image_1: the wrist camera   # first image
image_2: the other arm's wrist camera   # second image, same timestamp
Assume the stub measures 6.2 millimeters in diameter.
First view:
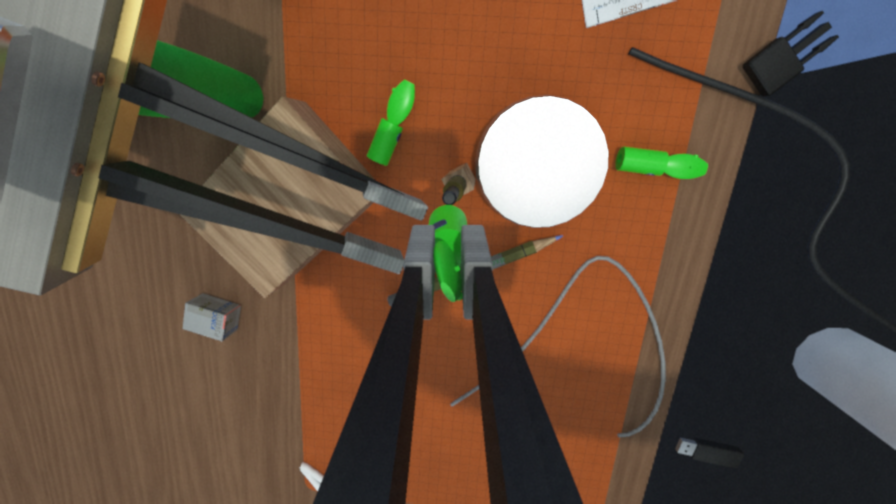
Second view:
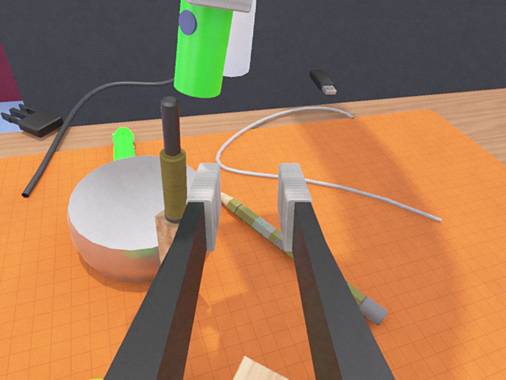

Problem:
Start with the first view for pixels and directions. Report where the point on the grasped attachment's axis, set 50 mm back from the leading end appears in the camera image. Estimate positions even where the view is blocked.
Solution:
(447, 281)

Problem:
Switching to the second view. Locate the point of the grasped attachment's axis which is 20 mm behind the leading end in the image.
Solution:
(204, 27)

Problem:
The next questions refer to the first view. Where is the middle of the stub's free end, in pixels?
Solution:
(449, 198)

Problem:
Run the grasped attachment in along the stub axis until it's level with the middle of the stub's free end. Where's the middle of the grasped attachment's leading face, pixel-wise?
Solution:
(448, 221)

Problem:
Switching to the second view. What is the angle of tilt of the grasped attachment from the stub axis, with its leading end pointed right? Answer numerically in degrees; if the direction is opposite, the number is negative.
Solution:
-7

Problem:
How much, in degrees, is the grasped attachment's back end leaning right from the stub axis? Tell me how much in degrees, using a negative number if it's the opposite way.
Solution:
+7

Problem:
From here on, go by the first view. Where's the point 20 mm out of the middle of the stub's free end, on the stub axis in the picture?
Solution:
(444, 206)

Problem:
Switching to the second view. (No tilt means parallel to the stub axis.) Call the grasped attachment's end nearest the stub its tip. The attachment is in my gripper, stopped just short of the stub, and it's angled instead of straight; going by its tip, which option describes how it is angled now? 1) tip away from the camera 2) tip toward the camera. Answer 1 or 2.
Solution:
2

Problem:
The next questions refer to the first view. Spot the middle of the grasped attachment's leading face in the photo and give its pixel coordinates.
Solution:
(447, 222)

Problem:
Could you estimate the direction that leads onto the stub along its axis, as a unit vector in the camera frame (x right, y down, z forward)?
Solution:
[0.08, -0.27, 0.96]

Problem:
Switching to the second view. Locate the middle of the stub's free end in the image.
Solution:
(169, 99)

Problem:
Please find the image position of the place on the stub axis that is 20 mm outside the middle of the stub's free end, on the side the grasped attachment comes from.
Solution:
(165, 39)

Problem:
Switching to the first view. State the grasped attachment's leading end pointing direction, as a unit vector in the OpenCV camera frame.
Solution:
[0.00, -0.41, 0.91]

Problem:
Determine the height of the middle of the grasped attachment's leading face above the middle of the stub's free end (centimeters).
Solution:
0.30 cm

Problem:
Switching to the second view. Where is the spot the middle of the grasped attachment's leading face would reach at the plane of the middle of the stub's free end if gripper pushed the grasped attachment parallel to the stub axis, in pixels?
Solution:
(197, 96)

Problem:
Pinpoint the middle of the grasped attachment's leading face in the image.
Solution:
(197, 88)

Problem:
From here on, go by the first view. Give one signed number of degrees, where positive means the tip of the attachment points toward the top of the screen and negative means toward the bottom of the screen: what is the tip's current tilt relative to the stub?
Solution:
9

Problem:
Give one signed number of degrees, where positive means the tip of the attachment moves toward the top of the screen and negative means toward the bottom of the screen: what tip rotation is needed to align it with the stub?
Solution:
-9
